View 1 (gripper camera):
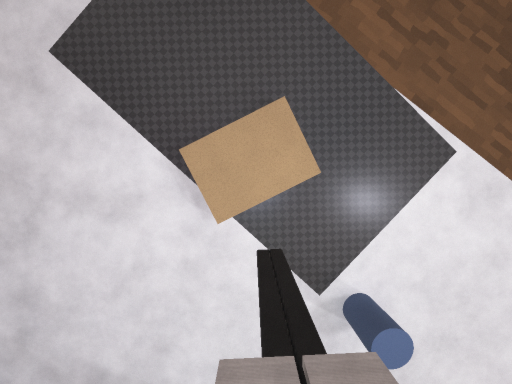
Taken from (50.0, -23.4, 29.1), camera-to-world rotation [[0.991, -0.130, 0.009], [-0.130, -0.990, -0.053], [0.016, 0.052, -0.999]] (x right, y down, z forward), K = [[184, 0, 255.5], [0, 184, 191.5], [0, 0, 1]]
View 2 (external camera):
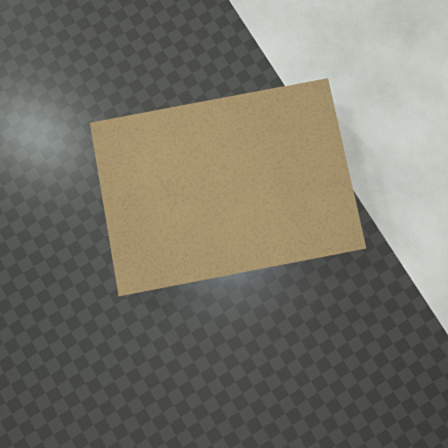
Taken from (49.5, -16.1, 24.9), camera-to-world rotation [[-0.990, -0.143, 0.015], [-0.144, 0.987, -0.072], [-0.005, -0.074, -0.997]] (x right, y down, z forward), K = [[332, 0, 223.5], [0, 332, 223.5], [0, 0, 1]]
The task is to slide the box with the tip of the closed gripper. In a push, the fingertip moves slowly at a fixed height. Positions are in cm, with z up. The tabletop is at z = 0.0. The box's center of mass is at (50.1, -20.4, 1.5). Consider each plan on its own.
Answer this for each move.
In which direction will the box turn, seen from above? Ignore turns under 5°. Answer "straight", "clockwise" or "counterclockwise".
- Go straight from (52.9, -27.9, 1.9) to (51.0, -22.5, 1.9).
straight
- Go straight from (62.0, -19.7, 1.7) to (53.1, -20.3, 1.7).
straight
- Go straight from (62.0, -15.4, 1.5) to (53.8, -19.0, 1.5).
straight
